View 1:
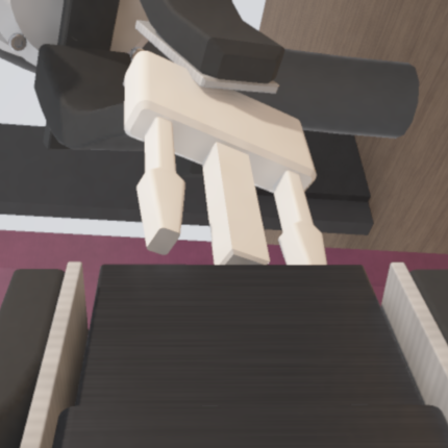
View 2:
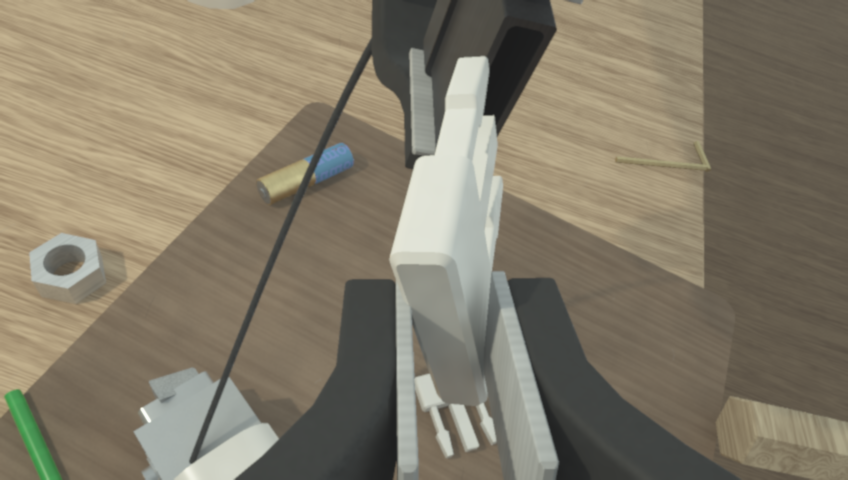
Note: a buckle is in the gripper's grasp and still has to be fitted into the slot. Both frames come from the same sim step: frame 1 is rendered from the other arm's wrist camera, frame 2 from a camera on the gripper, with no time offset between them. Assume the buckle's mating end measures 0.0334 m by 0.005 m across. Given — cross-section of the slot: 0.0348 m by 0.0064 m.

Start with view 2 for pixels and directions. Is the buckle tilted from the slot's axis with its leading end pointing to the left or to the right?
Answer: Right
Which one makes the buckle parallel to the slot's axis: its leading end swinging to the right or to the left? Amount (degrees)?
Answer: Left, 10.6°
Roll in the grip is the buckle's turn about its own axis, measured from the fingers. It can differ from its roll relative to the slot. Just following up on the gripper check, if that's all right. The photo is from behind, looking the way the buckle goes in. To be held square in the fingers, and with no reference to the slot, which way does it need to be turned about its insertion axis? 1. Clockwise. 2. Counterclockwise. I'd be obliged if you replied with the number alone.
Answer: 1
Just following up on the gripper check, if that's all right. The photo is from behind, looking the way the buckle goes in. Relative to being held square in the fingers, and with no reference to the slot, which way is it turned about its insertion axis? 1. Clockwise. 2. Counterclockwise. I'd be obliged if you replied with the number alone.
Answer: 2
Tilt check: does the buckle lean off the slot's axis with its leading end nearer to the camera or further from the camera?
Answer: Further
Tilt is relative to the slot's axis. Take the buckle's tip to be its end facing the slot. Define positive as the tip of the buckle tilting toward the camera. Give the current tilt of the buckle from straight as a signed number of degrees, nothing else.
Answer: -8.3
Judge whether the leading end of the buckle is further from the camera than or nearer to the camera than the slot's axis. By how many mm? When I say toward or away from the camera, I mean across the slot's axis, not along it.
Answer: Further, 1.3 mm
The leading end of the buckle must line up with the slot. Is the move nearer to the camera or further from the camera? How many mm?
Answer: Nearer, 1.3 mm
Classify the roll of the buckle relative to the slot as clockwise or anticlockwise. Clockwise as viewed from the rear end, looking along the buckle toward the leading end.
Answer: Anticlockwise
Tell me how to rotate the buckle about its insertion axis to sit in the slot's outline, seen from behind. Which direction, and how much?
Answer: Clockwise, 27.2 degrees
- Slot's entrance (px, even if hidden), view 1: (231, 290)
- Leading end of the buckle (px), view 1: (242, 267)
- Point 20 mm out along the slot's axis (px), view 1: (223, 221)
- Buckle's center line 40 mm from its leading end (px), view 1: (218, 115)
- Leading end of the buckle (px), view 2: (482, 129)
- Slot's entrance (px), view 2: (489, 105)
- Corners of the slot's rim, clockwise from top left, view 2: (510, 24), (546, 32), (473, 167), (444, 162)
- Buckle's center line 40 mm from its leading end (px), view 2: (449, 312)
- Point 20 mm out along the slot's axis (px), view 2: (500, 191)
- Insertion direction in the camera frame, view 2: [-0.03, -0.84, 0.55]
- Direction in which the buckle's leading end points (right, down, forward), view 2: [0.17, -0.76, 0.63]
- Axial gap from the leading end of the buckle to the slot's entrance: 4.4 mm
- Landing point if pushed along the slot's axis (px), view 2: (480, 111)
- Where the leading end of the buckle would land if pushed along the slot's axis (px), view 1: (245, 284)
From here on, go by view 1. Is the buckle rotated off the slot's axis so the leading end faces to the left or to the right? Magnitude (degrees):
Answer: Right, 0.6°
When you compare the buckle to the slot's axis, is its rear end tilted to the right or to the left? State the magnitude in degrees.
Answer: Left, 0.6°
